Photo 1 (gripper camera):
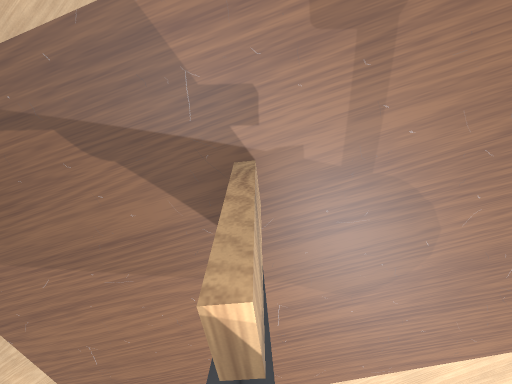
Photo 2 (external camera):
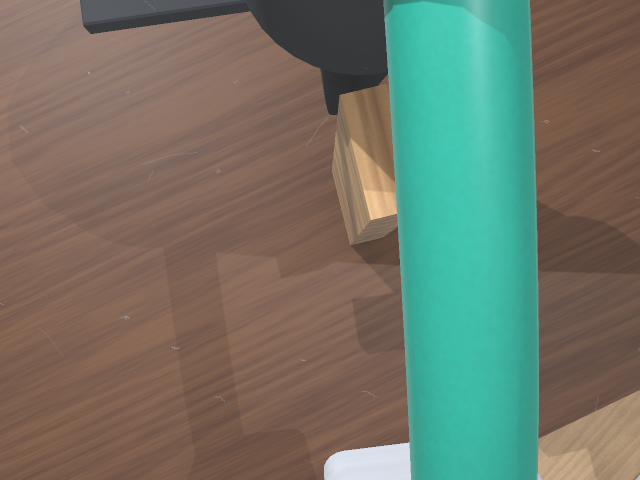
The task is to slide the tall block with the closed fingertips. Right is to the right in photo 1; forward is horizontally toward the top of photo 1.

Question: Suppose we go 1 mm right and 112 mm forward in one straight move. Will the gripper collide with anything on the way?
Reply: Yes
